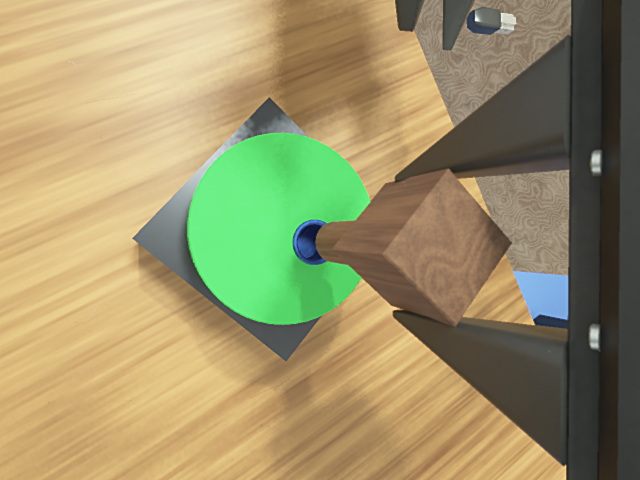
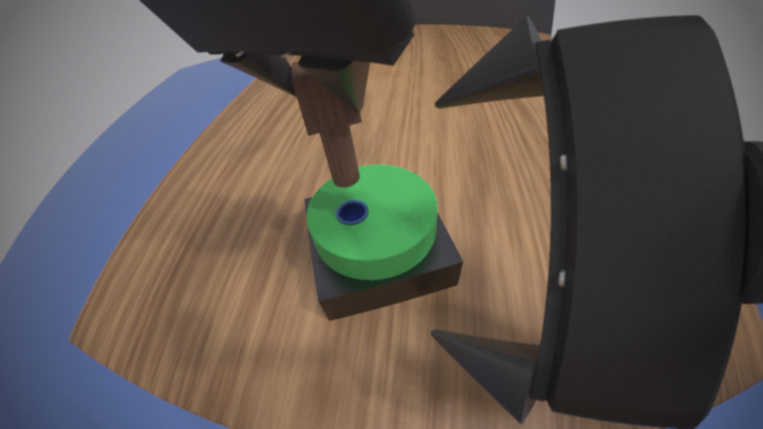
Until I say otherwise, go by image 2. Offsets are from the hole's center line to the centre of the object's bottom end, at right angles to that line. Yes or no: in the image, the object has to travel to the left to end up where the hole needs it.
Yes
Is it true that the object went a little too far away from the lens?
Yes
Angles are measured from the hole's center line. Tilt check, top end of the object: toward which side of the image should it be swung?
Right
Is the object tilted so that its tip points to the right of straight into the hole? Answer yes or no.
yes
